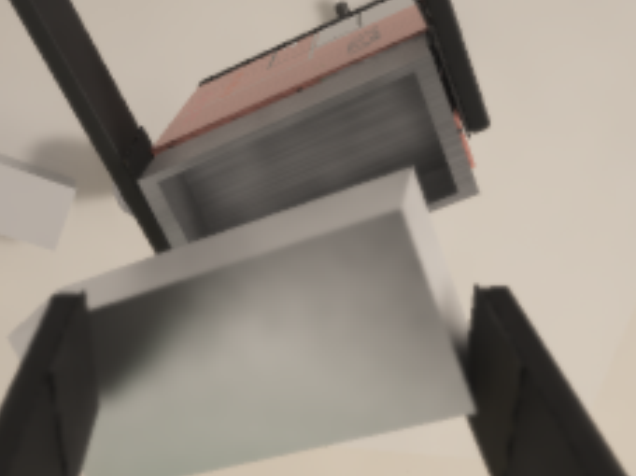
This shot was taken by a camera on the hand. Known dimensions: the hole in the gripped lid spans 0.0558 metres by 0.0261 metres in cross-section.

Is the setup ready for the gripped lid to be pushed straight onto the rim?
No. Swing the gripped lid's tail end 8° right, pivoting on its leading end. Move the gripped lid 0.004 m right and 0.010 m towards the camera. Then guide it straight on.
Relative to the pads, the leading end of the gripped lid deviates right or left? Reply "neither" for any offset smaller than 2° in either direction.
Right
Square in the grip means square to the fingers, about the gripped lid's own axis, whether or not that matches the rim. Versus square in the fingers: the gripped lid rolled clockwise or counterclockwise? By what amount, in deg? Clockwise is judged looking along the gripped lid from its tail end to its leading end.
Counterclockwise, 23°
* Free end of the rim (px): (304, 187)
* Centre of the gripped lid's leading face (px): (257, 316)
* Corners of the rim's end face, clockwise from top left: (137, 181), (431, 54), (480, 193), (198, 299)
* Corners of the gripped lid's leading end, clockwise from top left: (59, 287), (412, 165), (477, 348), (136, 433)
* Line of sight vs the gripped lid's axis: 29°
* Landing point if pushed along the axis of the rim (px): (274, 237)
